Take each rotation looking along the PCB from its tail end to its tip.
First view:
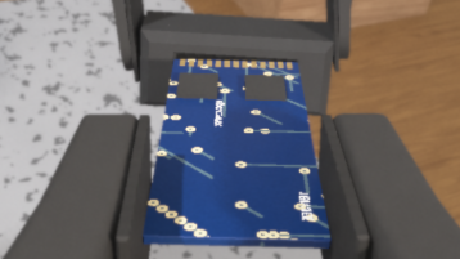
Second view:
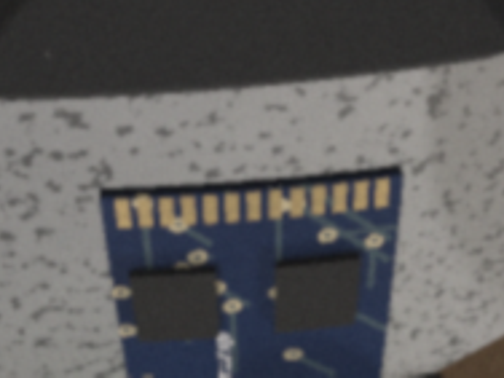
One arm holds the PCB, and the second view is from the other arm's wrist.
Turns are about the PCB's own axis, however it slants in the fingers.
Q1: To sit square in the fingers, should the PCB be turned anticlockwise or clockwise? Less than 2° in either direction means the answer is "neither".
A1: neither
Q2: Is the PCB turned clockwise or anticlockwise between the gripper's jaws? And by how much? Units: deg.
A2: 1° clockwise
